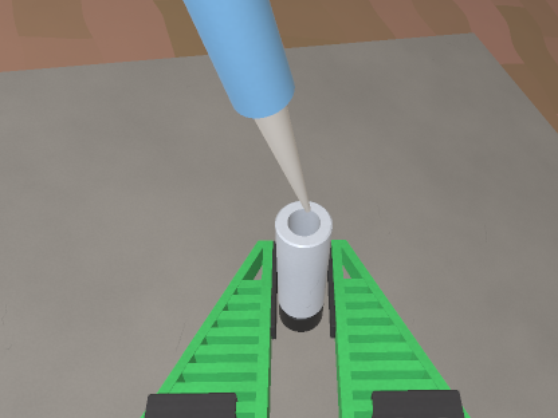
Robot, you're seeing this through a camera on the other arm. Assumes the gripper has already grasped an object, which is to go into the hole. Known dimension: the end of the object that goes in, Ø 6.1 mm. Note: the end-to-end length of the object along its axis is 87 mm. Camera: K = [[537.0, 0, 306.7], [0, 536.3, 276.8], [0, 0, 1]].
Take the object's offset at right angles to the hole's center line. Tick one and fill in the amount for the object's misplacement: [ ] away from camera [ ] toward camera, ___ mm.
Away from camera, 1.7 mm
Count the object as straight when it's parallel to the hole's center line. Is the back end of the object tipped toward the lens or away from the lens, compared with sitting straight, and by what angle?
Toward the lens, 5°
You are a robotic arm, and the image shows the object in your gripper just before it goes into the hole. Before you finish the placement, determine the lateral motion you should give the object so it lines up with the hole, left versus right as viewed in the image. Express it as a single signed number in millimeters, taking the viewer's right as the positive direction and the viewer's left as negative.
-0.7 mm
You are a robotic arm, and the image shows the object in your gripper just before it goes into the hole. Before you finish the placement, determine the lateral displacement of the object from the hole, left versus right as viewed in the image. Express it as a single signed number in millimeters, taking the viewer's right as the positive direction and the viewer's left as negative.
+0.7 mm
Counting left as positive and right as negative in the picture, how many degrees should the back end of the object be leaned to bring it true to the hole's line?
-13°
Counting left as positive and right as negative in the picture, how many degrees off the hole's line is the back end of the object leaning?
13°
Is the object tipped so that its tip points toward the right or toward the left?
Its tip points toward the right.
